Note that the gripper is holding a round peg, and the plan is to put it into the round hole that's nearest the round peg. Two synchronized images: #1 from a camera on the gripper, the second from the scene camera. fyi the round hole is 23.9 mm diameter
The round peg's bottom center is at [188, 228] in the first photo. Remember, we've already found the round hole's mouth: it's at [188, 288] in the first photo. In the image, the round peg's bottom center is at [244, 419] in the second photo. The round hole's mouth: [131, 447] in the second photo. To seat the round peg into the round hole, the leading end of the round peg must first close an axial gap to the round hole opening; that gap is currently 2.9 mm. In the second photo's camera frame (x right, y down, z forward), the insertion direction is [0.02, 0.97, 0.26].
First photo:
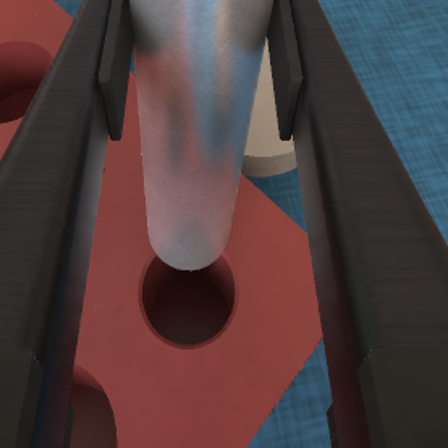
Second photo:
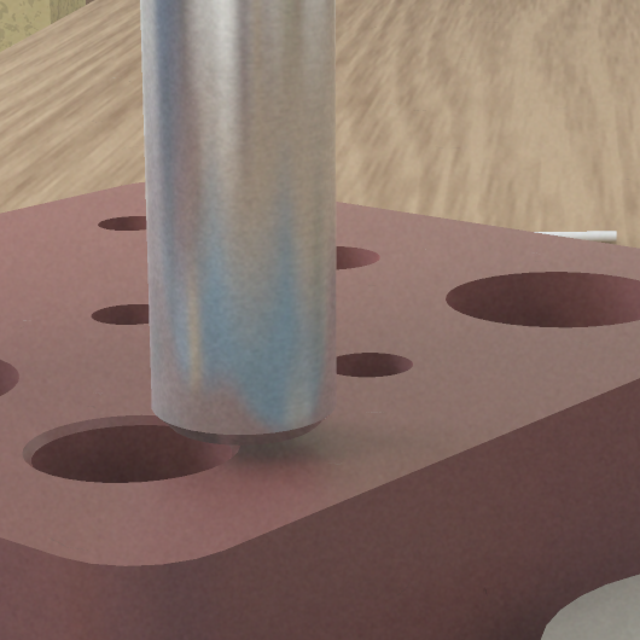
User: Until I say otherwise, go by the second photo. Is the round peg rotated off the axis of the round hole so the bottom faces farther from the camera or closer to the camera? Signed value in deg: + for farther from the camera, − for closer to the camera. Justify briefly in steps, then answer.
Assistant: Bottom at [244, 419]
30 mm back along its center line: [240, 173]
If it were straight, that would be at [237, 171]
The difference has a component of 1.8 px closer to the camera
At about 1.67 px/mm, that's 1.8 / 1.67 = 1.1 mm
Its back end leans asin(1.1 / 30) = 2° that way, so its bottom points farther from the camera
Answer: 2

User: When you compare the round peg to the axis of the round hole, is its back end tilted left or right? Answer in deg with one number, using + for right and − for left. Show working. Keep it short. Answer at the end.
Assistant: Bottom at [244, 419]
30 mm back along its center line: [240, 173]
If it were straight, that would be at [237, 171]
The difference has a component of 2.6 px right
At about 8.68 px/mm, that's 2.6 / 8.68 = 0.3 mm
Its back end leans asin(0.3 / 30) = 1° that way, so its bottom points left
Answer: 1

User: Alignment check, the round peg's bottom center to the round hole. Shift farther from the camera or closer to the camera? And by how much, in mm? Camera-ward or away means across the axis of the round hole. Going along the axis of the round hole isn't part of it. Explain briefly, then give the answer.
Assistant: The second photo: bottom at [244, 419], round hole at [131, 447]
The first photo: bottom at [188, 228], round hole at [188, 288]
Let g be the gap along the axis, d the offset away from the second photo's camera, and s the offset to the right in the second photo
s ≈ 13.5 mm
In the second photo it looks 2.7 mm out along the axis: 0.95 g + 0.31 d - 0.01 s = 2.7
In the first photo it looks 0.9 mm across the axis (right is positive): -1.0 d + 0.08 s = 0.9
Solving: g = 2.9 mm, d = 0.2 mm
Answer: 0.2 mm closer
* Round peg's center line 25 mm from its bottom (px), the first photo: [190, 186]
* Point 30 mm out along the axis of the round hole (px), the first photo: [186, 245]
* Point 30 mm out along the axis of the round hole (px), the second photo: [121, 199]
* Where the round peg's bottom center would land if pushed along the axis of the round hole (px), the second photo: [244, 442]
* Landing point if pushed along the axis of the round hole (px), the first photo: [188, 232]

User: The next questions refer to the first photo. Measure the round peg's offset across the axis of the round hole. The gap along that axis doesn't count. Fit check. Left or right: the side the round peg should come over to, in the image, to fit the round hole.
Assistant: Left
